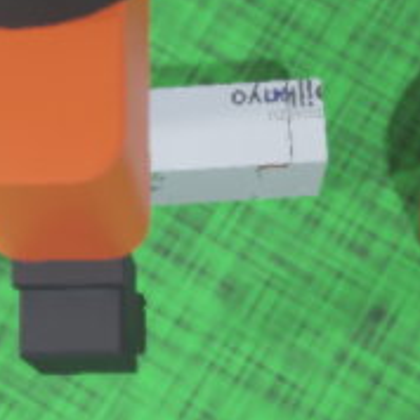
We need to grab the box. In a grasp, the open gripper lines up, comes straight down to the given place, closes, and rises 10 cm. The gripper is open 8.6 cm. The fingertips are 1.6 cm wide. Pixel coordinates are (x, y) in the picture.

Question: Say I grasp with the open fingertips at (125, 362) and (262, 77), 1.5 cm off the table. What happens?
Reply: It's held firmly, and lifts cleanly.
